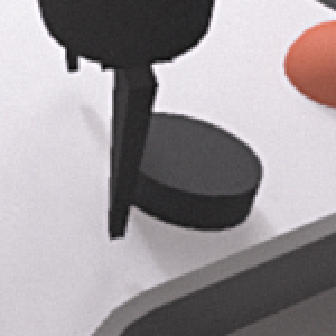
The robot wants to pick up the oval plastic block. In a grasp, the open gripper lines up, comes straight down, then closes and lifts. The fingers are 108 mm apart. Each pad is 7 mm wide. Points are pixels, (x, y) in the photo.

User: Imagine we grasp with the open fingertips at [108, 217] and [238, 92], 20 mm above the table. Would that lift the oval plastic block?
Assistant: Yes
